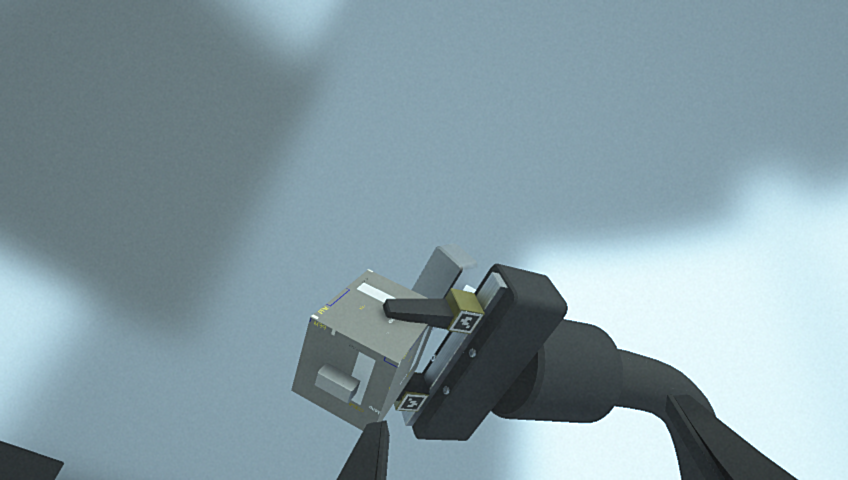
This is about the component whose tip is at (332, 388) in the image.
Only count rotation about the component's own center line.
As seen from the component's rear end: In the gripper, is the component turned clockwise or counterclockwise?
Clockwise
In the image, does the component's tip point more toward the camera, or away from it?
Toward
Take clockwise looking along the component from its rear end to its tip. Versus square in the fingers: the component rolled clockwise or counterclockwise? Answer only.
Clockwise
